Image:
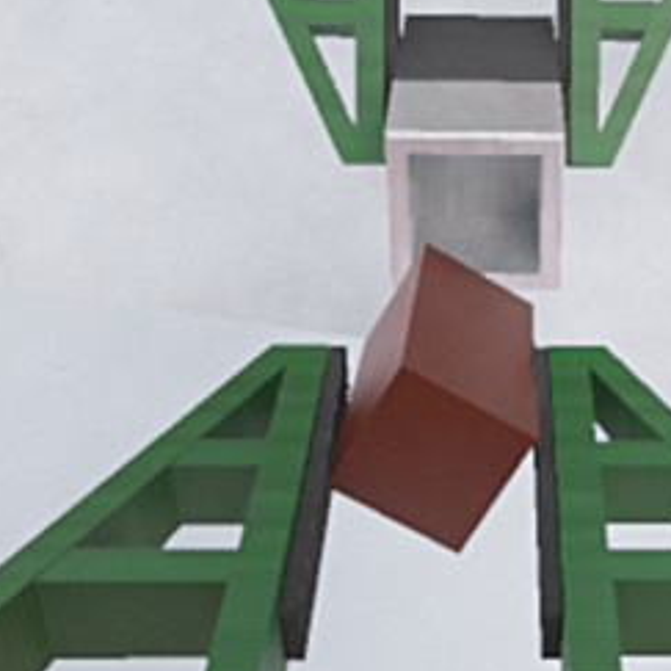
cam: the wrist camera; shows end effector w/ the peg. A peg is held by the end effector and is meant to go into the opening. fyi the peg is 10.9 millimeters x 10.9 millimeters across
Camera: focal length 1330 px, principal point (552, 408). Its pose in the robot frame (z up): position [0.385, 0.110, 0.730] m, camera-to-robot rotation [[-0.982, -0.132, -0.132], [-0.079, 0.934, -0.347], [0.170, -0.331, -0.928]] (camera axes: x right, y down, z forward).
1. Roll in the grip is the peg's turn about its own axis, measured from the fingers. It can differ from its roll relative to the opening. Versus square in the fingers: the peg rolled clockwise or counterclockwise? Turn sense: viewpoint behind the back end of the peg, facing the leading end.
clockwise
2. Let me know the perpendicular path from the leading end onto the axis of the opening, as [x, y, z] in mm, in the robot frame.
[-1.5, -2.6, 3.7]
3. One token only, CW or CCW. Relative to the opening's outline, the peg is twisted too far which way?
CW
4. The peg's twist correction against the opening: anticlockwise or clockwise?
The twist correction is anticlockwise.
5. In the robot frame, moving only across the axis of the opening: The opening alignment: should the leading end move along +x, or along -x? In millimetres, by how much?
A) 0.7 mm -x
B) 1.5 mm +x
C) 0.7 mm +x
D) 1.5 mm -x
D
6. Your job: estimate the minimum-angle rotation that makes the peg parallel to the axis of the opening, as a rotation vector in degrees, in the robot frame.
[-10, -1, 2]
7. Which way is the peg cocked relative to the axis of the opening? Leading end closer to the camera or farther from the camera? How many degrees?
farther, 10.1°
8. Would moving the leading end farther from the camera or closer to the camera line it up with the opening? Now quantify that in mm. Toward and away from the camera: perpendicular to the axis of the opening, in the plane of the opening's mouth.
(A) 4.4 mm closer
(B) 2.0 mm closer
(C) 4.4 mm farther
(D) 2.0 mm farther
A
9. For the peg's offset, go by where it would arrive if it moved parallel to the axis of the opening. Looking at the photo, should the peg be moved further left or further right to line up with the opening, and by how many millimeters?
Further right, 2.0 mm
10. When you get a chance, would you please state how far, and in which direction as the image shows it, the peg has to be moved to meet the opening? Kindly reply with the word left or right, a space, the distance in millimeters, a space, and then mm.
right 2.0 mm
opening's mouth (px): (475, 215)
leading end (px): (448, 323)
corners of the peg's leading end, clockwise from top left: (425, 241), (533, 303), (470, 400), (364, 342)
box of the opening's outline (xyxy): [406, 153, 543, 274]
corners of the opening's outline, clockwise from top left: (406, 153), (543, 155), (540, 274), (411, 273)
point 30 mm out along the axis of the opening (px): (469, 397)
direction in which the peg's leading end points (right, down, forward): [-0.03, -0.42, 0.91]
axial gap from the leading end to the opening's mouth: 12.3 mm
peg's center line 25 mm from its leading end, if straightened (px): (437, 503)
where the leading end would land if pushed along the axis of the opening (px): (452, 256)
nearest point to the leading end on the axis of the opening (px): (473, 280)
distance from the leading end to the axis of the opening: 4.8 mm
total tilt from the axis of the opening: 10.2°
